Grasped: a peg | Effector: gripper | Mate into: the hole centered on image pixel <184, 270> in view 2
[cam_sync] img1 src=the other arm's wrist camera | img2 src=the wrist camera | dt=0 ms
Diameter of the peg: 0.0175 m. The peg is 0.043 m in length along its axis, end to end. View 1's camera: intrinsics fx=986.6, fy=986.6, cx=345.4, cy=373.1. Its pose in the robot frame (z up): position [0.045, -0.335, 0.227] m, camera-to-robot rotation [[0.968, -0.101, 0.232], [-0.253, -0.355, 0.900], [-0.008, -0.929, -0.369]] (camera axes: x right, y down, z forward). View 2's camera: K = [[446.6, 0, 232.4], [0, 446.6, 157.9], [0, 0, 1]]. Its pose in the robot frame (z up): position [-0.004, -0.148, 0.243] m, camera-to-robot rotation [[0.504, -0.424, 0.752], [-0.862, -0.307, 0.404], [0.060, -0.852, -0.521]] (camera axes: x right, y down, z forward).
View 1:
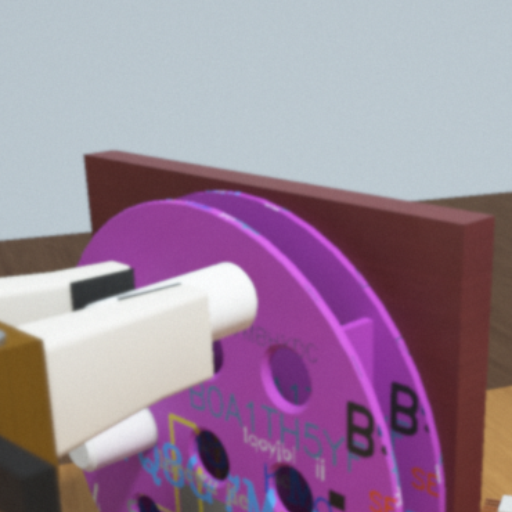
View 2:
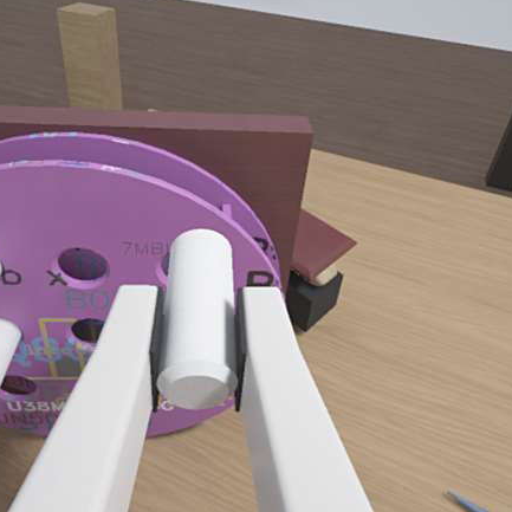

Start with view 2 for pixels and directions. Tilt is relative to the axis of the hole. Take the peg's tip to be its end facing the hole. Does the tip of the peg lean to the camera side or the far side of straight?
It leans to the camera side, by 2°.
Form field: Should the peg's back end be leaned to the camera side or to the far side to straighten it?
The back end should be leaned 2° to the camera side.
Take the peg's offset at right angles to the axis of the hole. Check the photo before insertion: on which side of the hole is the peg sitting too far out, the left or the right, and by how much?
The right, 5.0 mm
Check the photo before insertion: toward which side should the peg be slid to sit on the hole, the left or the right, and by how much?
The left, 5.0 mm
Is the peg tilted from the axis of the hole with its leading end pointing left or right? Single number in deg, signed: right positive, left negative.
0
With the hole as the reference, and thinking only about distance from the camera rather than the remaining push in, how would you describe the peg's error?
Closer to the camera than the target
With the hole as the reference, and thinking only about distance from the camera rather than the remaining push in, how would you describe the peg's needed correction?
Further from the camera
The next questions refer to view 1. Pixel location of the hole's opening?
(285, 379)
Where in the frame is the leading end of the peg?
(238, 294)
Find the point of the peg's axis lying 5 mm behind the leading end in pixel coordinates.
(223, 300)
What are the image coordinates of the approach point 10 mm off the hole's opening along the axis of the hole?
(259, 389)
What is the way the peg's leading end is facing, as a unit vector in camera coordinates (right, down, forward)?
[0.68, -0.31, 0.67]
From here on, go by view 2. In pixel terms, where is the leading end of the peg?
(201, 247)
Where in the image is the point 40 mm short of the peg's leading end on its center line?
(197, 378)
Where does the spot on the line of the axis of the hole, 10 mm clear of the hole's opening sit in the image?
(182, 291)
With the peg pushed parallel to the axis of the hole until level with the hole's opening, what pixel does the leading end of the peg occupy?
(202, 203)
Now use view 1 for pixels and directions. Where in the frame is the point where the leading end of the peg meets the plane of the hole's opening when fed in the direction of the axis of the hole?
(297, 277)
